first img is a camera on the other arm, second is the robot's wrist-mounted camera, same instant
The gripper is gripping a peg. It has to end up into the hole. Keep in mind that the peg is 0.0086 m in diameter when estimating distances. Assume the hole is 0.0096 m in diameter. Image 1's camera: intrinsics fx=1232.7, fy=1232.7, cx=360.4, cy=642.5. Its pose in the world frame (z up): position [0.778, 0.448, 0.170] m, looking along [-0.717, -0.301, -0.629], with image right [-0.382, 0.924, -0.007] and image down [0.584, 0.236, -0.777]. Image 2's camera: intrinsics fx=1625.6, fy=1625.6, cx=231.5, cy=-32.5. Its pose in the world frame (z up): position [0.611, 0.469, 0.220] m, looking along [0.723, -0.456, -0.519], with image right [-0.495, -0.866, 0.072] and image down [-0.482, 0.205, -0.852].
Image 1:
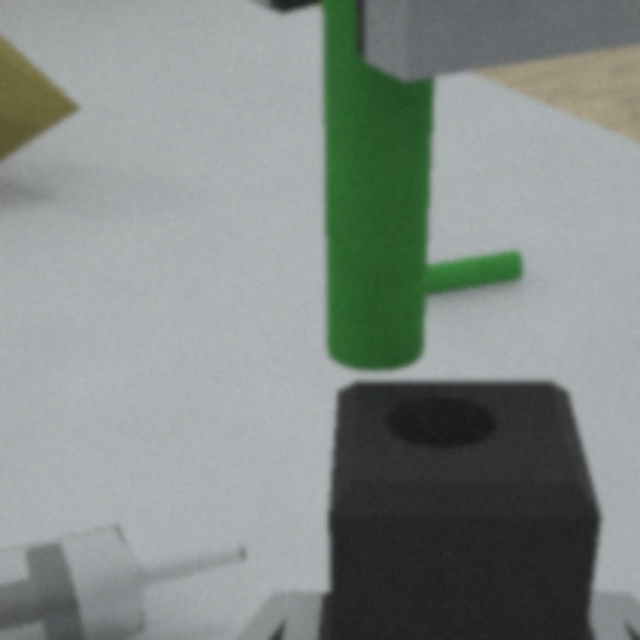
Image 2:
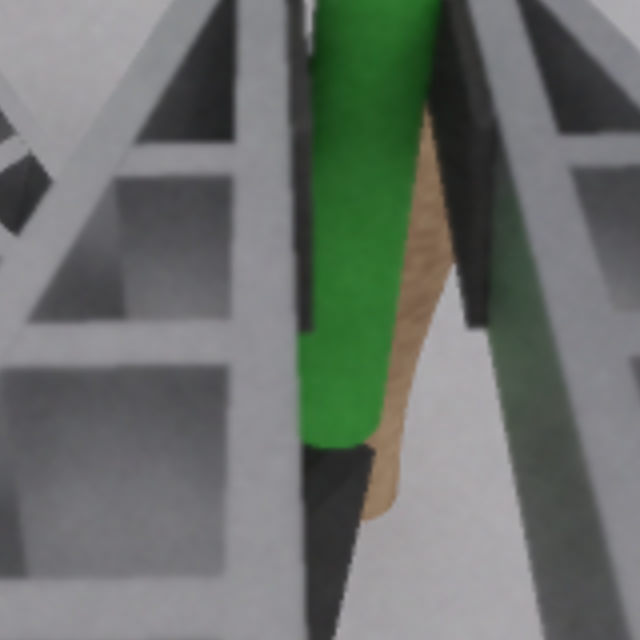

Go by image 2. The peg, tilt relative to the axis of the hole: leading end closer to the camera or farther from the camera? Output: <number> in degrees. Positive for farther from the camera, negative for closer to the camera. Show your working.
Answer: If it were straight, the peg would be seen about 43° from end-on
It's seen about 44° from end-on
Its back end leans 44 - 43 = 1° farther from the camera, so its leading end points closer to the camera
Answer: -1
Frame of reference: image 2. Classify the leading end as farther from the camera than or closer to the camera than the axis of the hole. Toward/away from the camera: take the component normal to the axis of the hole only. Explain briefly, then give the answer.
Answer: Image 2: leading end at (329, 407), hole at (213, 429)
Image 1: leading end at (375, 349), hole at (441, 421)
Let g be the gap along the axis, d the offset away from image 2's camera, and s the offset to the right in image 2
s ≈ 8.9 mm
In image 2 it looks 3.0 mm out along the axis: 0.67 g + 0.75 d - 0.04 s = 3.0
In image 1 it looks 6.1 mm out along the axis: 0.89 g - 0.25 d + 0.37 s = 6.1
Solving: g = 3.5 mm, d = 1.3 mm
Answer: farther
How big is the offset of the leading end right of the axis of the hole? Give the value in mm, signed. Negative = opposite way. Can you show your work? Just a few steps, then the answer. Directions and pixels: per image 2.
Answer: Leading end at (329, 407), hole at (213, 429)
Gap along the axis ≈ 3.5 mm
Pushed straight in, it lands at (323, 437)
Its miss has a component of 109.7 px right
Scale that way ≈ 12.31 px/mm
Offset = 109.7 / 12.31 = 8.9 mm
Answer: +8.9
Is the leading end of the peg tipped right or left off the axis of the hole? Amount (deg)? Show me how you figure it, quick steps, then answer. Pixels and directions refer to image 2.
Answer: Leading end at (329, 407)
30 mm back along its center line: (364, 106)
If it were straight, that would be at (386, 113)
The difference has a component of 22.8 px left
At about 14.2 px/mm, that's 22.8 / 14.2 = 1.6 mm
Its back end leans asin(1.6 / 30) = 3° that way, so its leading end points right
Answer: right, 3°
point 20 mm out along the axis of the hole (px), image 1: (450, 180)
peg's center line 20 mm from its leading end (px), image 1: (378, 112)
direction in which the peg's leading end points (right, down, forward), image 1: [-0.01, 0.77, 0.64]
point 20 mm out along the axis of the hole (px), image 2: (239, 246)
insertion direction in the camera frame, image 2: [-0.10, 0.84, 0.54]
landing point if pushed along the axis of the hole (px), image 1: (375, 385)
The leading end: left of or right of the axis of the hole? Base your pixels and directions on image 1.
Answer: left
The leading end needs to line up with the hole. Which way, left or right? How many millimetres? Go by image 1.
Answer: right, 5.8 mm
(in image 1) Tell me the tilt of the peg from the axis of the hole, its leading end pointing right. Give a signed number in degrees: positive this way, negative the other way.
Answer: -1
